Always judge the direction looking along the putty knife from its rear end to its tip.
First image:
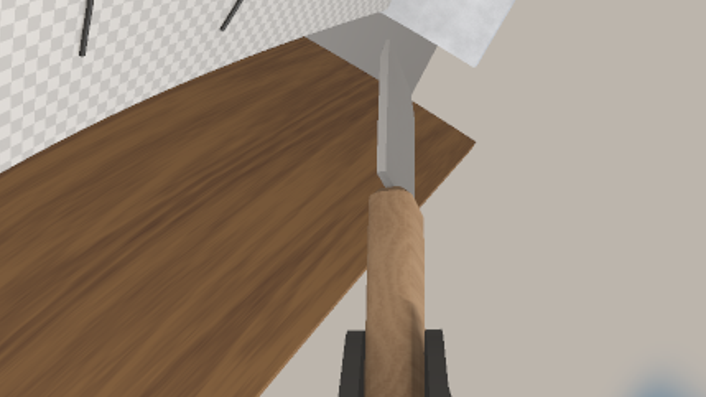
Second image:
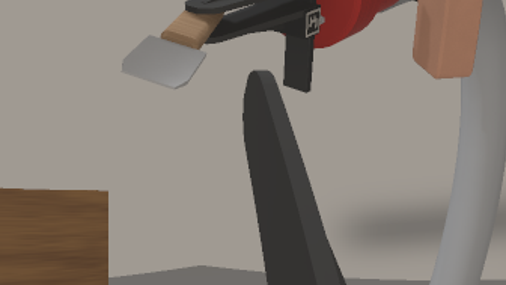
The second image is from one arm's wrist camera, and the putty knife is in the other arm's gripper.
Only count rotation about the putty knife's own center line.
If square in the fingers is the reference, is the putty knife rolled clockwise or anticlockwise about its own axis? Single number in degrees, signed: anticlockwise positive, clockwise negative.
13.7
